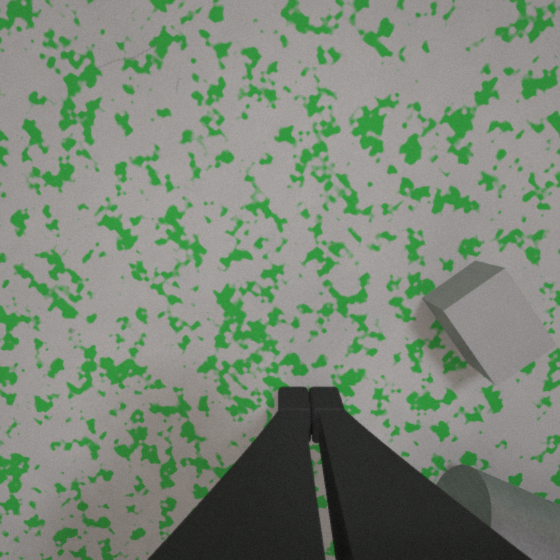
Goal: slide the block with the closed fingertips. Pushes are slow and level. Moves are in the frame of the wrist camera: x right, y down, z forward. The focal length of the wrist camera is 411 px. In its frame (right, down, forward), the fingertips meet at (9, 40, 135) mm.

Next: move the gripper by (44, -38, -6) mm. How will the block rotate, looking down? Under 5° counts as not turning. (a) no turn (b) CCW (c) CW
c

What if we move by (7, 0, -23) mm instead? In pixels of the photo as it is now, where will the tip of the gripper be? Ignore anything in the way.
(340, 427)
